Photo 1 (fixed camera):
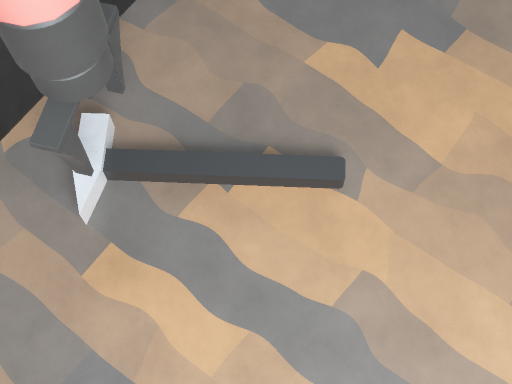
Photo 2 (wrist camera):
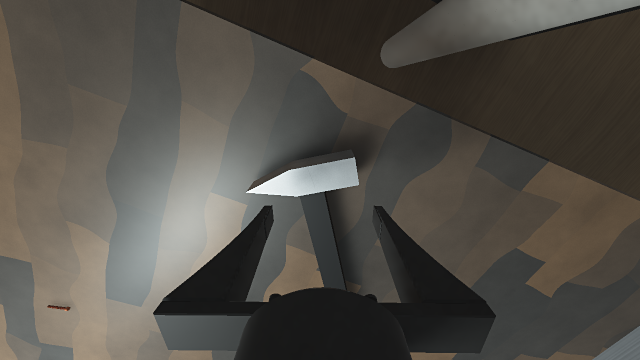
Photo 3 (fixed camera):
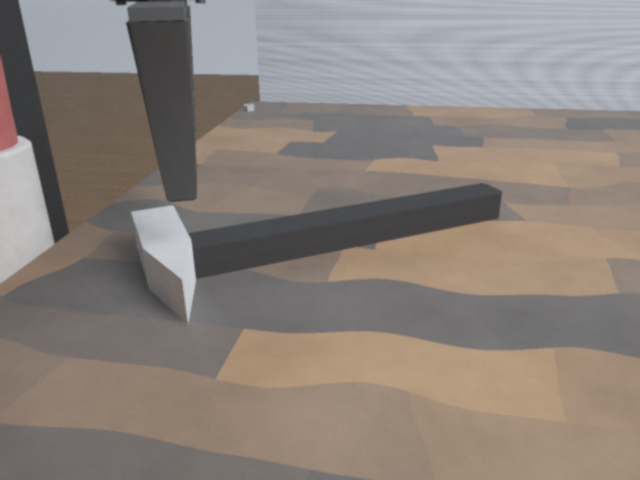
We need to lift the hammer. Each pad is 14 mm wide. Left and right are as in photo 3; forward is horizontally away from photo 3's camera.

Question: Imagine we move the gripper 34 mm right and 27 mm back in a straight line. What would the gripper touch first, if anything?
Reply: Nothing
